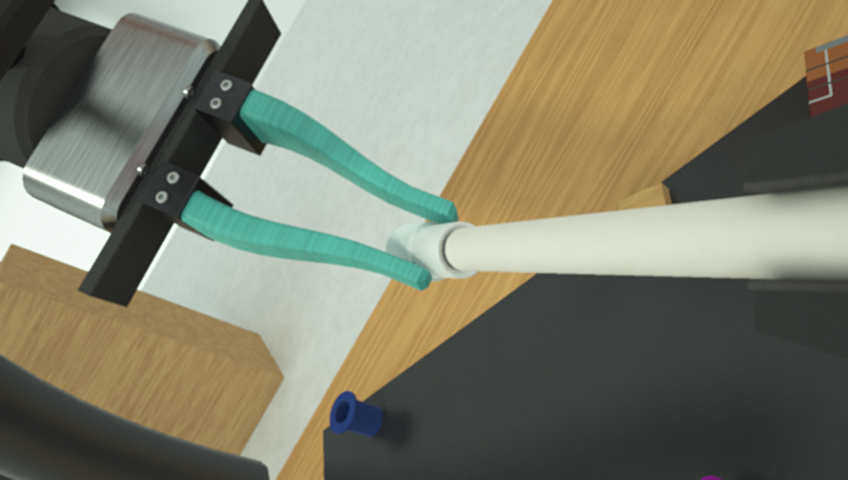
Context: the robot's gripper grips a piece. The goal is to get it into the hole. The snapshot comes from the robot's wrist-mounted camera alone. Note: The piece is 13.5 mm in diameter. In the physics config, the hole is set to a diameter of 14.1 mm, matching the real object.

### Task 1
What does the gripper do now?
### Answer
Move the piece 5.7 mm away from the viewer. Then guide it straight in.
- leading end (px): x=464, y=249
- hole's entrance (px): x=462, y=250
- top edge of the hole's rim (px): x=461, y=229
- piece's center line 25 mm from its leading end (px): x=507, y=247
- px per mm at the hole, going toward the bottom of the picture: 3.0
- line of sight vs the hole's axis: 28°
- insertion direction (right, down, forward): [-0.42, 0.03, 0.91]
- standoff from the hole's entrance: 12.1 mm
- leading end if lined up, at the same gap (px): x=480, y=249
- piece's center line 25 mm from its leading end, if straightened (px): x=507, y=247
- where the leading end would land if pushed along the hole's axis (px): x=447, y=250
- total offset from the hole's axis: 5.7 mm
